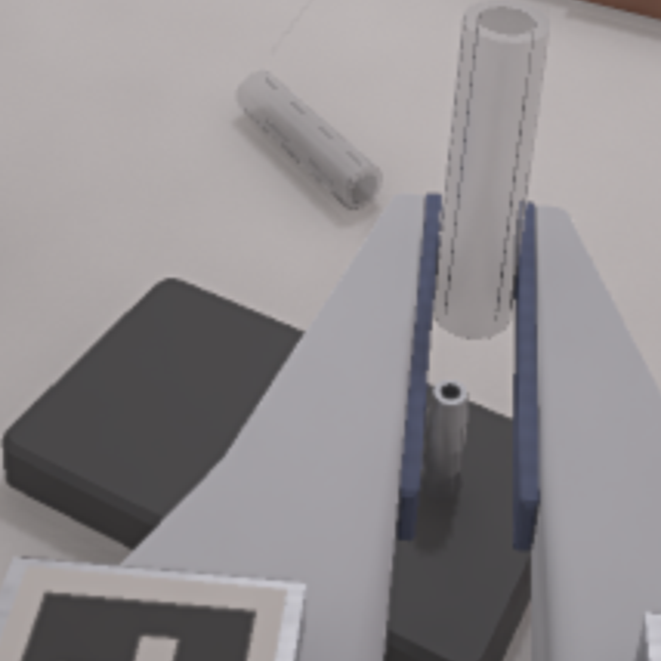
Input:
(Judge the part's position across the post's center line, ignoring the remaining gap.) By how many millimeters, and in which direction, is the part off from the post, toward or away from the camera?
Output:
10 mm toward the camera
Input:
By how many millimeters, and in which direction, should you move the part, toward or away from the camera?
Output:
10 mm away from the camera
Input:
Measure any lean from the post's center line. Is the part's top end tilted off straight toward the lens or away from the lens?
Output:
Away from the lens, 2 degrees.
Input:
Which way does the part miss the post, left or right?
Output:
right
